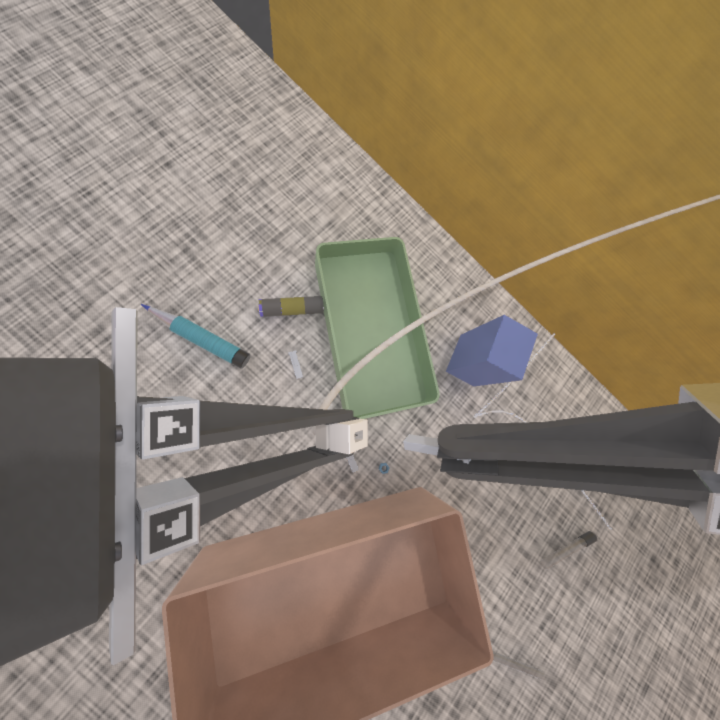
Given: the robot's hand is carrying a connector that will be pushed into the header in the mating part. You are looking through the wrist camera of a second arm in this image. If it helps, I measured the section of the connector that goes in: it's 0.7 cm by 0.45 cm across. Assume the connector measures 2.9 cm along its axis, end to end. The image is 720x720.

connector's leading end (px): [406, 441]
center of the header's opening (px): [359, 436]
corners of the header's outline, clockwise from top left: [354, 432], [363, 429], [363, 439], [354, 442]
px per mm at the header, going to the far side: 1.1
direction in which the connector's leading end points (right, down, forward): [-0.84, -0.01, 0.54]
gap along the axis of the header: 25.1 mm
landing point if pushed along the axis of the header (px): [362, 434]
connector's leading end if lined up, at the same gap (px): [403, 443]
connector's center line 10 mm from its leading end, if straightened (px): [426, 444]

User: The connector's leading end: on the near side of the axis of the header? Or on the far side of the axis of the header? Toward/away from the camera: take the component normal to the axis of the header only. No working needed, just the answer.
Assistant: far side

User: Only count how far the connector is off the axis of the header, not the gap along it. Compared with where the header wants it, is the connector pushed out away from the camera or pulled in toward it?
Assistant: Pushed out

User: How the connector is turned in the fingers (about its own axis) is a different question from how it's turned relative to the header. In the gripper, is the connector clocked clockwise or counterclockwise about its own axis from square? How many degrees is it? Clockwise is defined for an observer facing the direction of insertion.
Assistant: Can't tell exactly from this view: probably between 33° clockwise and 2° clockwise. A closer look or another angle would help.

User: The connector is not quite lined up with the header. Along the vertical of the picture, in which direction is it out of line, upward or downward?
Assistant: Upward

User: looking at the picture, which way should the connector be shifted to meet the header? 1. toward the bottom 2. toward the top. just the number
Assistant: 1

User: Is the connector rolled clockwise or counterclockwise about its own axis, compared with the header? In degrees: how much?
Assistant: Hard to tell from this view: somewhere between 1° clockwise and 30° counterclockwise. I'd look again from closer, or from another side.

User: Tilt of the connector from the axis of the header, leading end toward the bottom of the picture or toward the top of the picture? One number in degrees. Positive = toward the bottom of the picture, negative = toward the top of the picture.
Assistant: -1

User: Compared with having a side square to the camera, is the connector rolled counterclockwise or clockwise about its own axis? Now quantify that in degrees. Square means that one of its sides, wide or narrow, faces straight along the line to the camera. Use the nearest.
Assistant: Can't tell exactly from this view: probably between 21° counterclockwise and 52° counterclockwise. A closer look or another angle would help.
